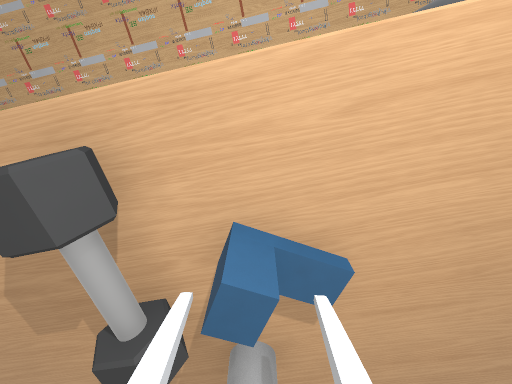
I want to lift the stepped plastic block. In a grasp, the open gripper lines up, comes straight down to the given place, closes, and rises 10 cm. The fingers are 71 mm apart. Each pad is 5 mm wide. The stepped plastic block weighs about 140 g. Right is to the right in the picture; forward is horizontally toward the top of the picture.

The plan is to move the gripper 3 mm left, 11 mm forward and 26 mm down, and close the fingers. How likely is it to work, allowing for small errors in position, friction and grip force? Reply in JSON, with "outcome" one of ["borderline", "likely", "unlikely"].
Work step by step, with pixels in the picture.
Open fingertips: [196, 251] and [302, 254]
Their height above the table: 39 mm
Way in: clear.
The fingers overlap it by 29 mm from their tips.
They meet a corner or a slope.
That's too steep for friction to hold.
Answer: {"outcome": "unlikely"}
